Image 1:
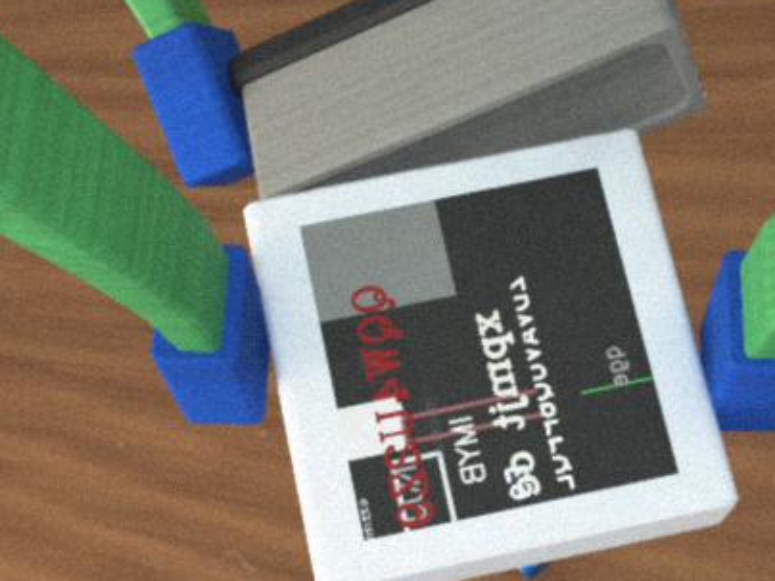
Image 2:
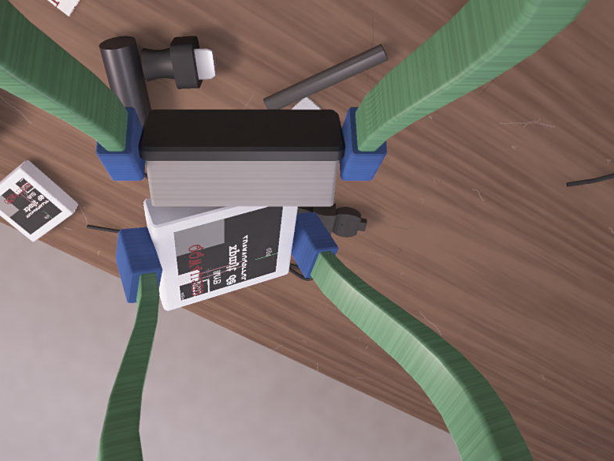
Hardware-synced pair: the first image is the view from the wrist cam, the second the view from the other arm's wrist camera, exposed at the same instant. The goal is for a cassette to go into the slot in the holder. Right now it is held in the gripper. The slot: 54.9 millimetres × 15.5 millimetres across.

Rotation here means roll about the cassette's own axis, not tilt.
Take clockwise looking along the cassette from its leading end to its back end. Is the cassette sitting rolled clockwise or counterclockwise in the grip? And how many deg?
Counterclockwise, 2°

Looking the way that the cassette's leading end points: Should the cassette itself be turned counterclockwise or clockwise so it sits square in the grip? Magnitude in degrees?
Counterclockwise, 2°

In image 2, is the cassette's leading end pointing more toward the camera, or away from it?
Toward

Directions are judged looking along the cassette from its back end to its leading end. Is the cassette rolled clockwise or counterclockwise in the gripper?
Clockwise
